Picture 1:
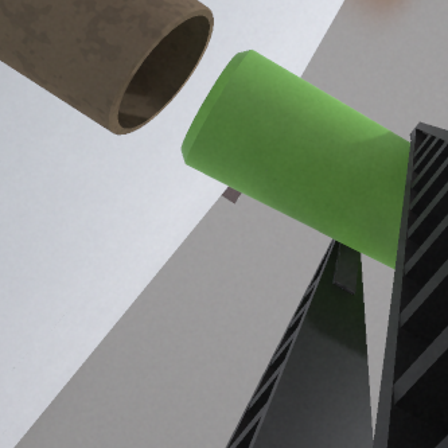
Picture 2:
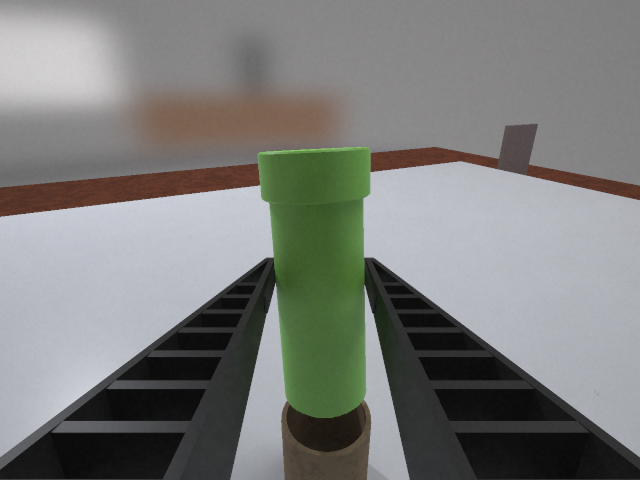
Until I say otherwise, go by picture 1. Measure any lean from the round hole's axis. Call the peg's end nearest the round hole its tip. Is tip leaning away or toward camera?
toward
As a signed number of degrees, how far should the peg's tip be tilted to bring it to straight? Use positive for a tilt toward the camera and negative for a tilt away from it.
-7°
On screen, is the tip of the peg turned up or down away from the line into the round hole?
down
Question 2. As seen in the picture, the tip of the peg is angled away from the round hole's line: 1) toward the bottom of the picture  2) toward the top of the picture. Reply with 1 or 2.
1
